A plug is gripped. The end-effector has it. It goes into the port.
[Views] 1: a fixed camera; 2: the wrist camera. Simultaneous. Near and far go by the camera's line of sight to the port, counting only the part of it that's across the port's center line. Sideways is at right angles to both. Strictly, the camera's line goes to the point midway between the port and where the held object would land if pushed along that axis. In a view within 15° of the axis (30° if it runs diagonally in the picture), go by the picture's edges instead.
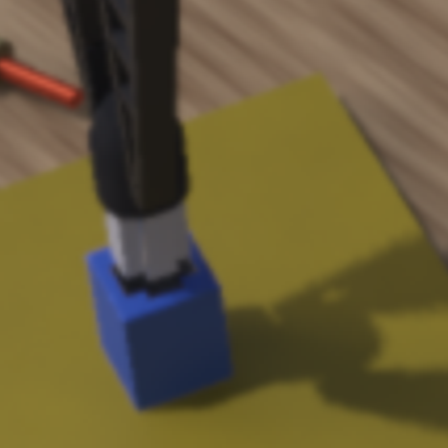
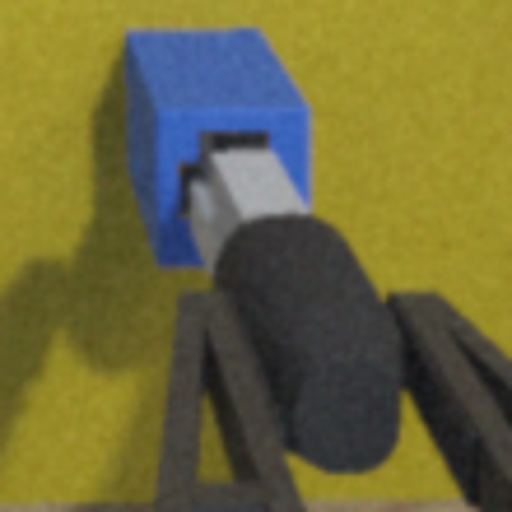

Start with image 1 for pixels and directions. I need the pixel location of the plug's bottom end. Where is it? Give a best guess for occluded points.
(151, 255)
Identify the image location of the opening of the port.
(153, 269)
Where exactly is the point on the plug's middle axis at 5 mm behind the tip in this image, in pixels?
(148, 233)
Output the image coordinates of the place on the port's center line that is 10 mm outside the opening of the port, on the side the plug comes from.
(146, 228)
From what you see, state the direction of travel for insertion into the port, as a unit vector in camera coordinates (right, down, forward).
[0.07, 0.66, 0.74]
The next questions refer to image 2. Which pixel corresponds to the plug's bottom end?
(241, 204)
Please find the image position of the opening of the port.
(234, 188)
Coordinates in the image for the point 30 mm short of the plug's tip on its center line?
(334, 389)
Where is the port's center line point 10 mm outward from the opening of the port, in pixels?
(255, 236)
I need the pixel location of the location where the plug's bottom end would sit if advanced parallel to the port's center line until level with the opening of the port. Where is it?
(234, 189)
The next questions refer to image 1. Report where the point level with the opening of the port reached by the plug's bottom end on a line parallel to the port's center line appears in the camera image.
(153, 268)
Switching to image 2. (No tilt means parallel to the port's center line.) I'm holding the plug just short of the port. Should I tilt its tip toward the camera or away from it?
Away from the camera.
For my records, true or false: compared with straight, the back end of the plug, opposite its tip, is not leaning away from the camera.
False
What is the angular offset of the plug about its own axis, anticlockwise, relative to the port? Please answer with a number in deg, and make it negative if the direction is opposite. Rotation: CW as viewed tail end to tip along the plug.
-1
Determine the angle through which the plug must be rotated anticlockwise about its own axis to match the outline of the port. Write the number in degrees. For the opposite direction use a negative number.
+1
